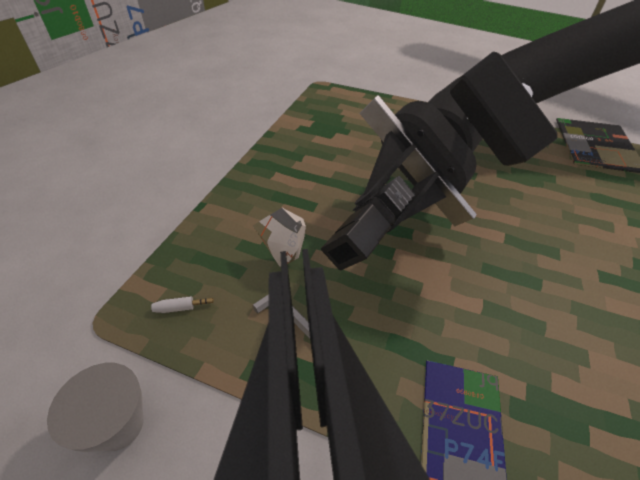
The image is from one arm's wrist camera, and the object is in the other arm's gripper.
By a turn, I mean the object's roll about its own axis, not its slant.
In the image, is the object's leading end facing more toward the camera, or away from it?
Toward
